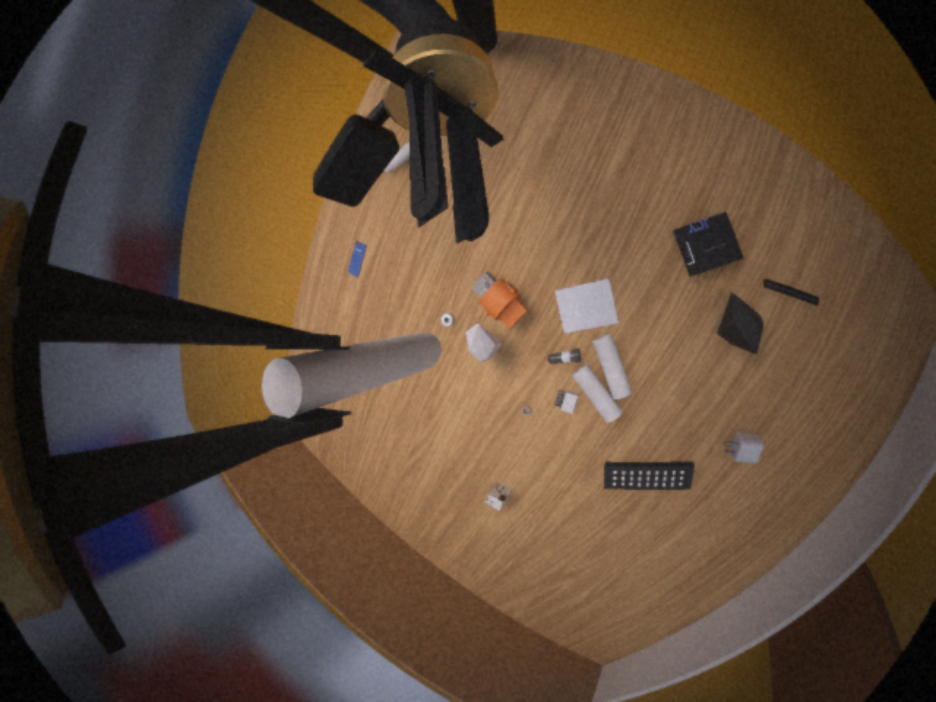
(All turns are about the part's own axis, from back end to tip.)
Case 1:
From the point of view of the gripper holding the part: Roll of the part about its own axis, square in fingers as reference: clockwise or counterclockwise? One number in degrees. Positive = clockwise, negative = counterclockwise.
-21
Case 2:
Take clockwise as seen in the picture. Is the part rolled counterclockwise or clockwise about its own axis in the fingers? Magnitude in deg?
Counterclockwise, 21 degrees
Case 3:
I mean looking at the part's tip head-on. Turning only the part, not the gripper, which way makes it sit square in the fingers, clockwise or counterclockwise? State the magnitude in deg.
Counterclockwise, 21 degrees
